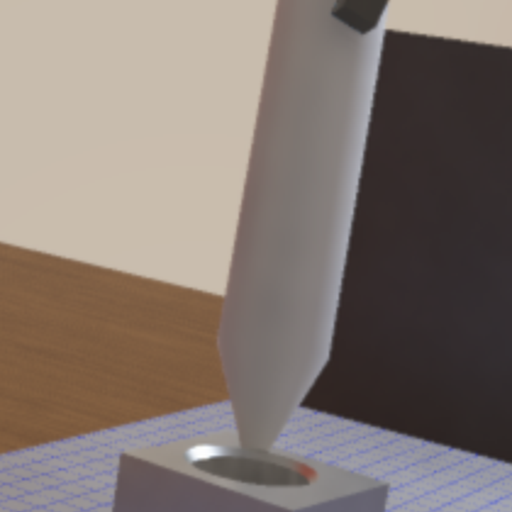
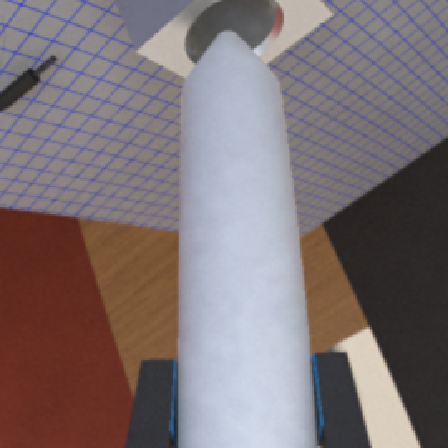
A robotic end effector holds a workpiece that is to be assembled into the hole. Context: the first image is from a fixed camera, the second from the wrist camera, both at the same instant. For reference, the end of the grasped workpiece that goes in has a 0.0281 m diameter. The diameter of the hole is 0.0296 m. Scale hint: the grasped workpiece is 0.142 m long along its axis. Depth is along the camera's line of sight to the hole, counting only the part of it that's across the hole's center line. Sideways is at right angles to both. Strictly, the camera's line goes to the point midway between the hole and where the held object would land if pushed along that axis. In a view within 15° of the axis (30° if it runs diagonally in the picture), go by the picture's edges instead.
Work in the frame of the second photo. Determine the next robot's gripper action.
Swing the workpiece's tail end 15° right and 14° away from the camera, pivoting on its tip. Shift the workpiece 2.9 mm right and 2.8 mm away from the camera. Then guide it straight in.
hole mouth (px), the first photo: [251, 465]
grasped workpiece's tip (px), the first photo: [254, 449]
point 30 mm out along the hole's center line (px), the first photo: [271, 346]
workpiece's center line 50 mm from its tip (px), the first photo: [289, 253]
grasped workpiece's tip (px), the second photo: [227, 39]
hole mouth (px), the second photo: [235, 33]
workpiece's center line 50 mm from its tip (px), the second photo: [235, 161]
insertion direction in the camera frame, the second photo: [-0.33, -0.88, 0.34]
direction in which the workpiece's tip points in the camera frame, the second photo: [-0.01, -0.88, 0.47]
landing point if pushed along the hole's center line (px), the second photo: [224, 32]
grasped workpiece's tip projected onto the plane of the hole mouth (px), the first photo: [252, 461]
